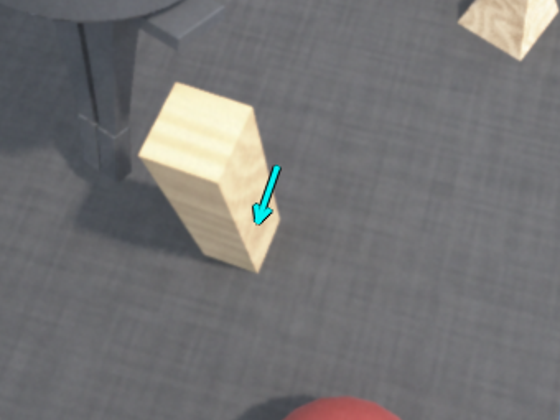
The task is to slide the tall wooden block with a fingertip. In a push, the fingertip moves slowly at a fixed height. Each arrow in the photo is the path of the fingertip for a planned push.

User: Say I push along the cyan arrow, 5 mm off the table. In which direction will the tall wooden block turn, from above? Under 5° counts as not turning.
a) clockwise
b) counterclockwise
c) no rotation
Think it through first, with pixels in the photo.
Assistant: The push goes from [276, 167] to [258, 220].
In the photo, it goes mostly down.
The center of mass is at [223, 194]. Projected to the push's height, it's at [241, 233].
The push's line passes right of the center of mass.
Pushing down, right of the center of mass, turns it clockwise.
Answer: a
